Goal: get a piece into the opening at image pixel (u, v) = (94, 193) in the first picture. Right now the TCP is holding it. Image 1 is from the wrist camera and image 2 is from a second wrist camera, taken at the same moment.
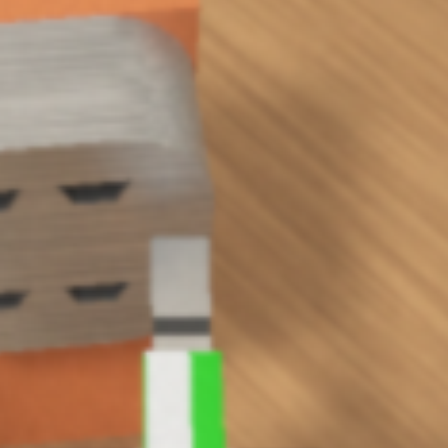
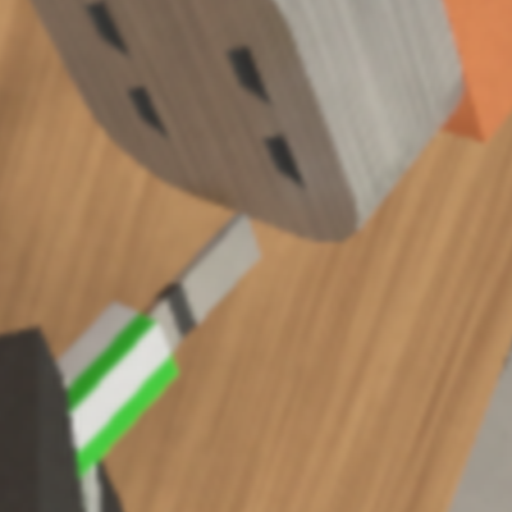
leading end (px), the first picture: (179, 244)
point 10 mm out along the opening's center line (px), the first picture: (104, 274)
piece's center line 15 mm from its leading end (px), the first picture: (182, 367)
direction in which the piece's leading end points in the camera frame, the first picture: [0.00, -0.87, 0.49]
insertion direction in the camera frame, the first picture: [-0.10, -0.87, 0.48]
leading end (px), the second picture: (245, 231)
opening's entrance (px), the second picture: (282, 158)
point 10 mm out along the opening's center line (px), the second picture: (215, 239)
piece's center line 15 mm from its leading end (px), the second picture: (145, 338)
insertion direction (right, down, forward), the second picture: [0.62, -0.75, 0.21]
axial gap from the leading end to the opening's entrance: 3.7 mm
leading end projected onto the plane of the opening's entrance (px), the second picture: (269, 203)
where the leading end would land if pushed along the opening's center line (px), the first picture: (174, 215)
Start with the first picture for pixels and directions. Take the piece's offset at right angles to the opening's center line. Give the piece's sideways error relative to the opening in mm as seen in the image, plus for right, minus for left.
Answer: +7.8 mm
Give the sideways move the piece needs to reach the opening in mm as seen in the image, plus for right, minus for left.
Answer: -7.8 mm
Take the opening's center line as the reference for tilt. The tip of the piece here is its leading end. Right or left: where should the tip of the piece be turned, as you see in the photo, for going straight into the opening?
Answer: left
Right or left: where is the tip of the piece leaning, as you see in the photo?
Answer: right
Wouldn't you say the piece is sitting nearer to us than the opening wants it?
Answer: No
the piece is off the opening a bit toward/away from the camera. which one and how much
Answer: away, 5.3 mm
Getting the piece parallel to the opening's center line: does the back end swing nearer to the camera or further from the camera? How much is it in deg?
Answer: 0.8 degrees further
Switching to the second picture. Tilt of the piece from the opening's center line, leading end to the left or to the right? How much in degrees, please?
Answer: 3.6 degrees right
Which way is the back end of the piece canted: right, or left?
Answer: It's canted left.
